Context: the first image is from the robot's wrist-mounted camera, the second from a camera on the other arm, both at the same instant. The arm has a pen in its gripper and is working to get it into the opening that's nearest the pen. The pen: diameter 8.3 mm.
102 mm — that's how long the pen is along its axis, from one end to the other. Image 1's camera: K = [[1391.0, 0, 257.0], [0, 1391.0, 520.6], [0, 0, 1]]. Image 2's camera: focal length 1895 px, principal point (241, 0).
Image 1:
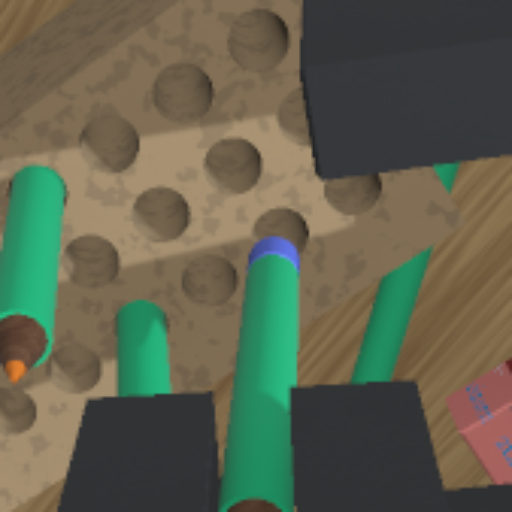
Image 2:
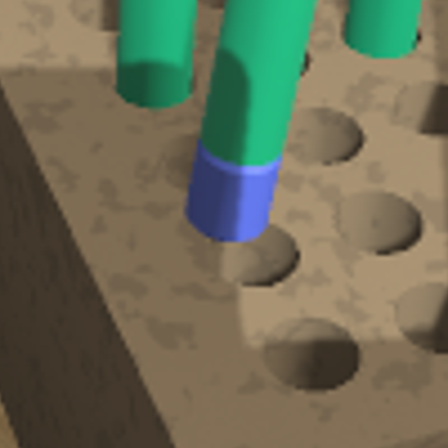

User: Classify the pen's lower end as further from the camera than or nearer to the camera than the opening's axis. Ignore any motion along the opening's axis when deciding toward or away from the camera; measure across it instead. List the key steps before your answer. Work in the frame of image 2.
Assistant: Image 2: leading end at (224, 222), opening at (253, 253)
Image 1: leading end at (273, 259), opening at (280, 235)
Let g be the gap along the axis, d the offset away from image 2's camera, and s the offset to the right in image 2
s ≈ -3.2 mm
In image 2 it looks 2.7 mm out along the axis: 0.71 g + 0.71 d + 0.01 s = 2.7
In image 1 it looks -2.0 mm across the axis (right is positive): -0.99 d + 0.16 s = -2.0
Solving: g = 2.3 mm, d = 1.5 mm
Answer: Further
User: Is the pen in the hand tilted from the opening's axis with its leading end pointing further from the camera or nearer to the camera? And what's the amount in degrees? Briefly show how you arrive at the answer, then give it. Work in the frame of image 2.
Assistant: If it were straight, the pen would be seen about 46° from end-on
It's seen about 52° from end-on
Its back end leans 52 - 46 = 6° further from the camera, so its leading end points nearer to the camera
Answer: Nearer, 6°
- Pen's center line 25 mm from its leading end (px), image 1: (270, 312)
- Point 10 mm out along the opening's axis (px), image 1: (286, 258)
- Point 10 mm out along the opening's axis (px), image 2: (261, 179)
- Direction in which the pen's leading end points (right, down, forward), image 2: [-0.17, 0.84, 0.51]
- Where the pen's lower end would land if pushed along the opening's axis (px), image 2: (222, 238)
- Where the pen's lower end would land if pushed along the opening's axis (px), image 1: (272, 254)
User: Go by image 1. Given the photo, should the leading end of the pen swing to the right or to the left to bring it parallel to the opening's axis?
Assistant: Left
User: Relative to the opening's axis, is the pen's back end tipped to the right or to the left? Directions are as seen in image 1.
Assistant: Left
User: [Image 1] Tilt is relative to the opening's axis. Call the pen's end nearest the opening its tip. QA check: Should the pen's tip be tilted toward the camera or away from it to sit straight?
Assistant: The tip should be tilted 6° toward the camera.
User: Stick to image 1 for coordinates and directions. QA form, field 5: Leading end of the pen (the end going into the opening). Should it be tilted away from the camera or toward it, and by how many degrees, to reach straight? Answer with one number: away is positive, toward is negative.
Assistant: -6°
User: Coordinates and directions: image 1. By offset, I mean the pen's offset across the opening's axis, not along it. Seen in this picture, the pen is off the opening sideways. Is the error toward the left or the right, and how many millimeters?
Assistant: Toward the left, 2.0 mm
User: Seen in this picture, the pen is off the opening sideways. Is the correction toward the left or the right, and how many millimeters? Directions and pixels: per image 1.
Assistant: Toward the right, 2.0 mm
